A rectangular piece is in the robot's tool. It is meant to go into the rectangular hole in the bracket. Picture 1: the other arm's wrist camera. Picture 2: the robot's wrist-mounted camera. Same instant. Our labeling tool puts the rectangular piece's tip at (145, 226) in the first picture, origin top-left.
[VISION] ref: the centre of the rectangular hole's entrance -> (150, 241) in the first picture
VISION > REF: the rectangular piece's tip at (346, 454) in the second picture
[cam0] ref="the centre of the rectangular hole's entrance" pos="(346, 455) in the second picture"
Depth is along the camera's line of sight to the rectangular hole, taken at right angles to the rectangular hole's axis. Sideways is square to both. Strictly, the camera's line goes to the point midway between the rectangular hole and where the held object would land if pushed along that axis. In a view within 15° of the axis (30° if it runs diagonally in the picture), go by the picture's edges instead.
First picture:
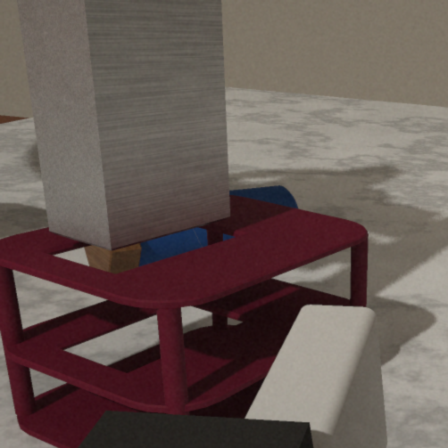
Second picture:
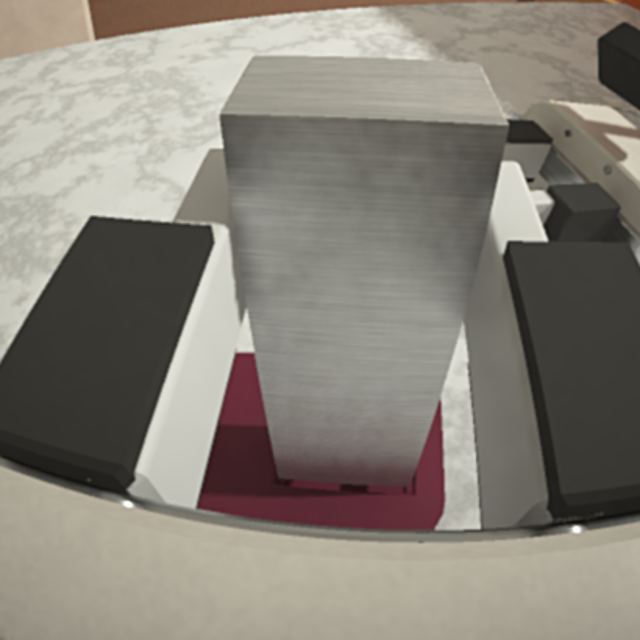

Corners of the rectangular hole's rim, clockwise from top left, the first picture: (44, 250), (177, 216), (243, 233), (116, 271)
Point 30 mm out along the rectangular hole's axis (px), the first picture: (139, 121)
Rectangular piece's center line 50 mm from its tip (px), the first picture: (127, 15)
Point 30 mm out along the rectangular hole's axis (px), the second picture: (349, 411)
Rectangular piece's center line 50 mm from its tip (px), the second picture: (352, 365)
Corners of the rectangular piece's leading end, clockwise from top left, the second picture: (290, 423), (406, 430), (406, 484), (281, 477)
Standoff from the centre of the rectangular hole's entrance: 3.7 mm
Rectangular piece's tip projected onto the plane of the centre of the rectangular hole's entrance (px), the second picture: (345, 459)
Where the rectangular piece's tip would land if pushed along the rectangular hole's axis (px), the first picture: (146, 240)
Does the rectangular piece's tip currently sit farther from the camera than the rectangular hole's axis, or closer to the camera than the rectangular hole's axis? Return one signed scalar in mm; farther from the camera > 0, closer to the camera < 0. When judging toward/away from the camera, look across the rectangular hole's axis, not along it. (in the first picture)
1.0
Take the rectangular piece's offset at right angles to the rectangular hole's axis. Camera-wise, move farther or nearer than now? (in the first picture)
Nearer
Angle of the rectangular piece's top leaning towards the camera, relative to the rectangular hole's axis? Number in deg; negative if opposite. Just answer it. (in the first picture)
0.4
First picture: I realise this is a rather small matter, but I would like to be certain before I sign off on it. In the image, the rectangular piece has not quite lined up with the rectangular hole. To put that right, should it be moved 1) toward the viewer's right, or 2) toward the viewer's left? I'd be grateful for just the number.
1
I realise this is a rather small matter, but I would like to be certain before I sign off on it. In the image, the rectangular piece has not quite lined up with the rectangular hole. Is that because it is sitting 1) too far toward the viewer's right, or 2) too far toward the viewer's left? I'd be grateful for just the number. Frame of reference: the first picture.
2
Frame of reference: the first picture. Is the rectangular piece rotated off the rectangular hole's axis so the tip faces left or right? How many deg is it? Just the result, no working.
Left, 0.3 degrees
